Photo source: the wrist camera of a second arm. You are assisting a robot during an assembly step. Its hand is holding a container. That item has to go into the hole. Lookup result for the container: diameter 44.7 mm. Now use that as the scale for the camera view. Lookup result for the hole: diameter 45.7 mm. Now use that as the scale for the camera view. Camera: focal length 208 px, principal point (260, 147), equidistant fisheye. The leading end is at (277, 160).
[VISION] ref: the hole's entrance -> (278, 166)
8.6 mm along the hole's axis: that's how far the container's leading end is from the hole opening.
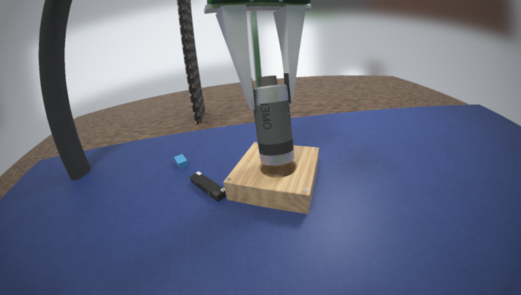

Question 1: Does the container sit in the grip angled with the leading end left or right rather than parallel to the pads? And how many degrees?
Left, 2°
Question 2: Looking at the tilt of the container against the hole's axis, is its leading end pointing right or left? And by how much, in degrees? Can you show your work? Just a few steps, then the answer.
Leading end at (277, 160)
50 mm back along its center line: (273, 122)
If it were straight, that would be at (275, 124)
The difference has a component of 2.7 px left
At about 0.82 px/mm, that's 2.7 / 0.82 = 3.3 mm
Its tail end leans asin(3.3 / 50) = 4° that way, so its leading end points right
Answer: Right, 4°
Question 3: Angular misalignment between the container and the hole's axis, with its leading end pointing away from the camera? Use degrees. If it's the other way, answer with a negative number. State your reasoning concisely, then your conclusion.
If it were straight, the container would be seen about 58° from end-on
It's seen about 71° from end-on
Its tail end leans 71 - 58 = 13° away from the camera, so its leading end points towards the camera
Answer: -13
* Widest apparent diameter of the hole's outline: 35 px
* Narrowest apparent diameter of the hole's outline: 19 px
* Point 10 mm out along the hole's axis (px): (277, 160)
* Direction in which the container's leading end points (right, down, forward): [0.13, 0.96, 0.26]
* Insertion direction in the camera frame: [0.08, 0.88, 0.47]
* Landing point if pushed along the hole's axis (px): (277, 165)
